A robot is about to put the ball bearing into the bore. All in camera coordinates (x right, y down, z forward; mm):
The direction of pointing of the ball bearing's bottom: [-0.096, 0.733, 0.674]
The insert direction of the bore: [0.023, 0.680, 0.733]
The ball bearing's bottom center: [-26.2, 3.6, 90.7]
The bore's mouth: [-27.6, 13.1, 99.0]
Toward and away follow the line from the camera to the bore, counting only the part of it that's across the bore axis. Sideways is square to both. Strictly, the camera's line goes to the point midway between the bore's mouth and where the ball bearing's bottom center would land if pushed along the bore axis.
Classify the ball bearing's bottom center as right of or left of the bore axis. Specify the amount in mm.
Right, 2.1 mm
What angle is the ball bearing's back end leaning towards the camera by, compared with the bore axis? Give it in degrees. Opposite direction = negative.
-1
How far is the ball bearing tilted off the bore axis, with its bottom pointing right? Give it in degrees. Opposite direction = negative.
-8
